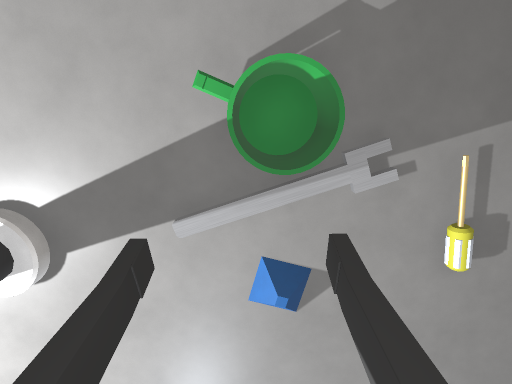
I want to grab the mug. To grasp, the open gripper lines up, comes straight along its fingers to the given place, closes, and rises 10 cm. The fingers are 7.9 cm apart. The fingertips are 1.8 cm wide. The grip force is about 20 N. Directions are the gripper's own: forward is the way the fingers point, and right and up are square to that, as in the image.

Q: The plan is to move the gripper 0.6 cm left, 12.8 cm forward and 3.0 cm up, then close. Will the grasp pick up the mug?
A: Yes
